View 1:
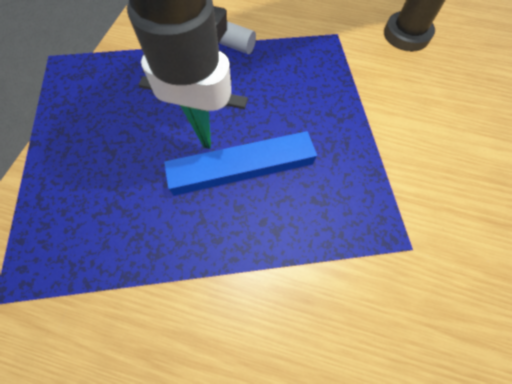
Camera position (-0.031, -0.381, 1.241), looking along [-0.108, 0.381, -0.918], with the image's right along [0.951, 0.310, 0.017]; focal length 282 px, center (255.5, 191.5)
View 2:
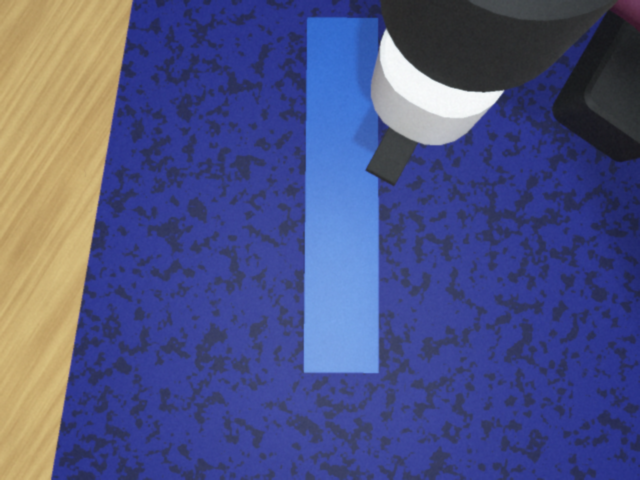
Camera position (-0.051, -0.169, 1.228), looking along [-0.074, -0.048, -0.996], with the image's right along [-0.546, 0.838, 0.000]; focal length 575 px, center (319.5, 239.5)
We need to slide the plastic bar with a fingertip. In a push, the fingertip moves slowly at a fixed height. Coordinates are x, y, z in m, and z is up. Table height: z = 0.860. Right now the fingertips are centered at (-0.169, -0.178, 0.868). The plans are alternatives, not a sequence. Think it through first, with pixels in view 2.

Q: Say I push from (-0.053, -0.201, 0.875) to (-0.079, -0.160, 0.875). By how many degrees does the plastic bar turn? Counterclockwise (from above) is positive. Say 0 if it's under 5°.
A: Center of mass: (341, 194)
Path: (278, 259) to (356, 260)
Looking along the push, its line passes 0.041 m right of the center of mass.
Pushing on the right turns it counterclockwise.
Answer: 18

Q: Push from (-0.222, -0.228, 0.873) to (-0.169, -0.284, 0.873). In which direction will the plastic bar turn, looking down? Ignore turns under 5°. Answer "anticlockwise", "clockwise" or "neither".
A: Center of mass: (341, 194)
Path: (388, 16) to (269, 37)
Looking along the push, its line passes 0.108 m right of the center of mass.
Pushing on the right turns it counterclockwise.
Answer: anticlockwise

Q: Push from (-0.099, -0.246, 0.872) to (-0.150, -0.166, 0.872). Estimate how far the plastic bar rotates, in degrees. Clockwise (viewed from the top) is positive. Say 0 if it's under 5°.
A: Center of mass: (341, 194)
Path: (258, 159) to (409, 160)
Looking along the push, its line passes 0.022 m left of the center of mass.
Pushing on the left turns it clockwise.
Answer: 34

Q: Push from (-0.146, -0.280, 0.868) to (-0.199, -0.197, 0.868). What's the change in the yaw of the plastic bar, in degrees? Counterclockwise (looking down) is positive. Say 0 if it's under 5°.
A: Center of mass: (341, 194)
Path: (256, 72) to (408, 73)
Looking along the push, its line passes 0.080 m left of the center of mass.
Pushing on the left turns it clockwise.
Answer: -29

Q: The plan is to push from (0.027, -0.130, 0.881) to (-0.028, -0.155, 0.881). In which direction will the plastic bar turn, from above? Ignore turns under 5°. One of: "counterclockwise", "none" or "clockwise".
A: Center of mass: (341, 194)
Path: (302, 437) to (318, 335)
The line of the push goes through the center of mass.
That leaves almost no lever to turn it.
Answer: none

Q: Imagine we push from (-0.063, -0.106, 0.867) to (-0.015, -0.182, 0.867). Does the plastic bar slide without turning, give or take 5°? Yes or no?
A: Center of mass: (341, 194)
Path: (414, 329) to (270, 328)
Looking along the push, its line passes 0.084 m left of the center of mass.
Pushing on the left turns it clockwise.
Answer: No
